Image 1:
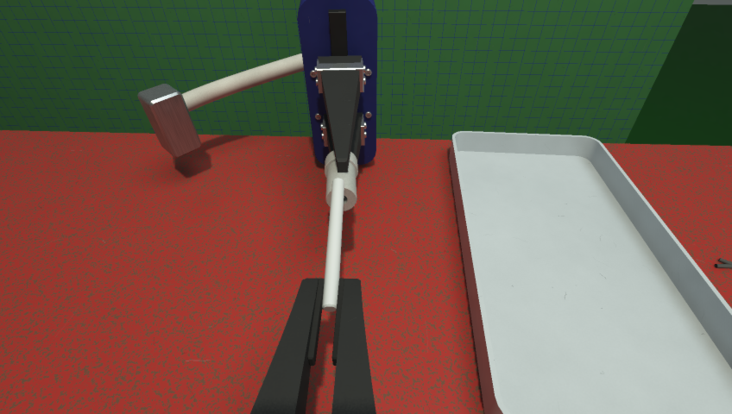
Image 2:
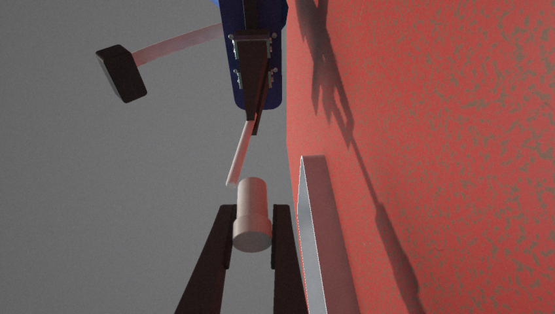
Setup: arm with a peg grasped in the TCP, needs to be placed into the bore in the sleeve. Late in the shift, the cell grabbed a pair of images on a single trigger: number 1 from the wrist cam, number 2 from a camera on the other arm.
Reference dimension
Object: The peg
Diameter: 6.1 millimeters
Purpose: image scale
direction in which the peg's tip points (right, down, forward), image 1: [-0.01, -0.77, 0.63]
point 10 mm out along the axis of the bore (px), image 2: [252, 173]
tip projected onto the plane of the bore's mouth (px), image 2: [230, 186]
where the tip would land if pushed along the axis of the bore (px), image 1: [338, 180]
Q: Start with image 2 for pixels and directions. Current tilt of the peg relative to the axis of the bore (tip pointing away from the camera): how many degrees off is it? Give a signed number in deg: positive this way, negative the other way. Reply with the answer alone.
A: 5
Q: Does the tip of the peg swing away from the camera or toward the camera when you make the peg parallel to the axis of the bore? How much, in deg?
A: toward, 5 degrees
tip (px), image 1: [338, 181]
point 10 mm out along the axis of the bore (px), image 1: [341, 212]
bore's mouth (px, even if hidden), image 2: [252, 186]
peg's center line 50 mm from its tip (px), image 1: [332, 270]
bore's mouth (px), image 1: [341, 199]
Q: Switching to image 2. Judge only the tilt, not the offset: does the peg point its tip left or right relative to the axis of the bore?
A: left
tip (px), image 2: [230, 185]
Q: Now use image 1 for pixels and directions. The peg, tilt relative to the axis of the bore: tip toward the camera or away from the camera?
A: toward
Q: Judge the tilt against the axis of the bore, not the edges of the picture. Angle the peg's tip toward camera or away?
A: away
